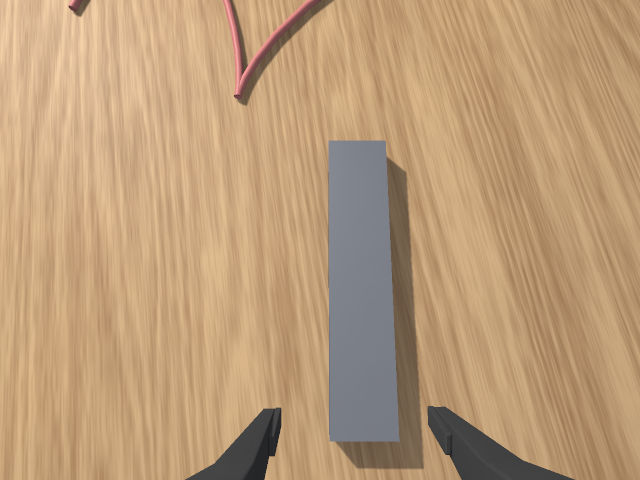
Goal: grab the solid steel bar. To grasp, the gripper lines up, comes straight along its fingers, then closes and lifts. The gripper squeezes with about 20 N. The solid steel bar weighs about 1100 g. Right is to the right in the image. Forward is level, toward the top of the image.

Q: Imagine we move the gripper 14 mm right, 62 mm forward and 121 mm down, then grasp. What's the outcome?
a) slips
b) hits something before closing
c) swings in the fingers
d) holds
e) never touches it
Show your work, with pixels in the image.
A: Open fingertips: [322, 283] and [394, 282]
Their height above the table: 8 mm
Way in: clear.
The fingers overlap it by 11 mm from their tips.
Width at the pads: 40 mm
Once gripped, the pads press on it head-on.
Weight: about 1100 g
Center of mass: [359, 278]
The pads can hold that.
Answer: d
